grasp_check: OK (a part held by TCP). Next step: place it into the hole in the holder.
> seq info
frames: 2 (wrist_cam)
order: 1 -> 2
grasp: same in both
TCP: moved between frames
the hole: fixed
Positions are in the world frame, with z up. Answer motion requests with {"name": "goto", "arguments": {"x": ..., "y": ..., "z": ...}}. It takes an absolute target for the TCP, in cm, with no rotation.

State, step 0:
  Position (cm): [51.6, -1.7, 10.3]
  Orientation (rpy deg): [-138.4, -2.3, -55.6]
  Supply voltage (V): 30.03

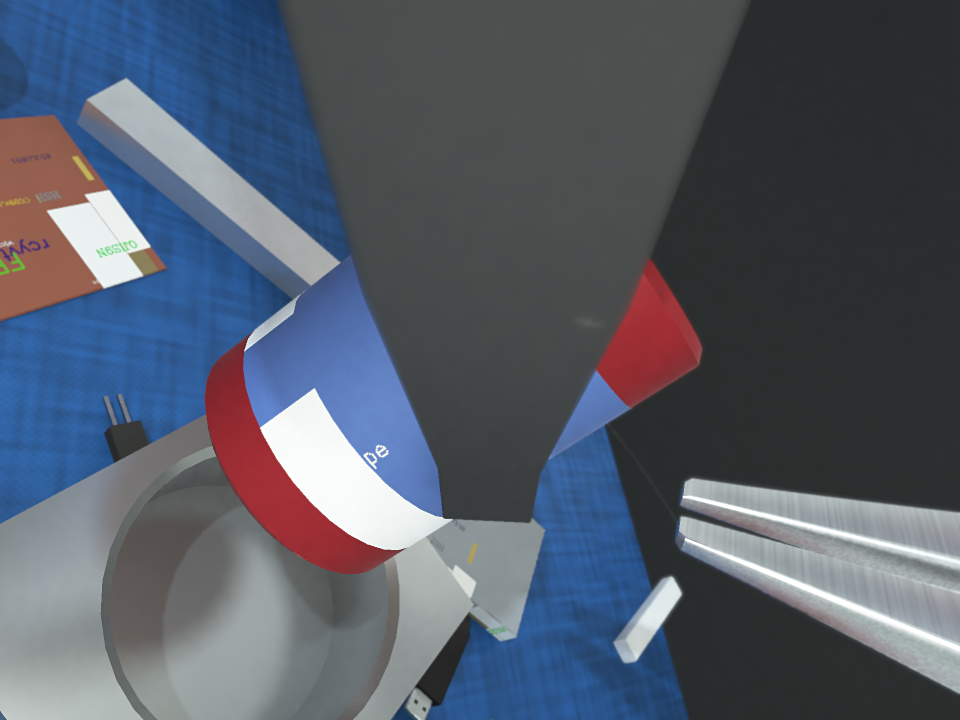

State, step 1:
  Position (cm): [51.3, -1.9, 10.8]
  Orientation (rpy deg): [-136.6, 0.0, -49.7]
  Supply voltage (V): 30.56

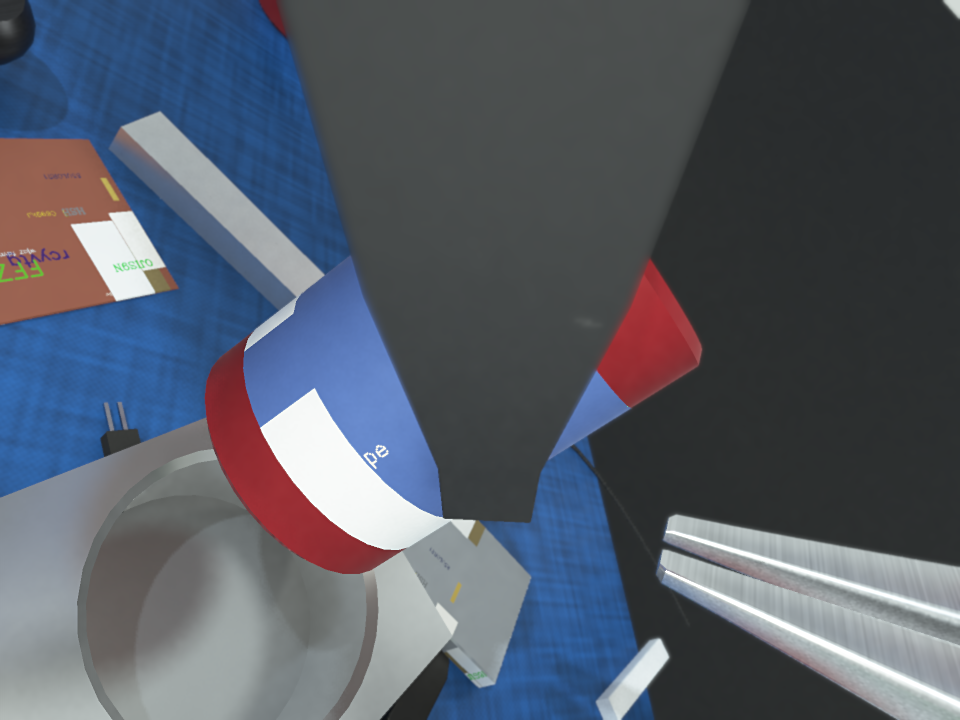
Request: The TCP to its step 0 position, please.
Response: {"name": "goto", "arguments": {"x": 51.6, "y": -1.7, "z": 10.3}}
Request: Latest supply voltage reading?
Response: 30.56 V
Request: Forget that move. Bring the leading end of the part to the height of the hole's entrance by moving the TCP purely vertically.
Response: {"name": "goto", "arguments": {"x": 51.3, "y": -1.9, "z": 8.6}}
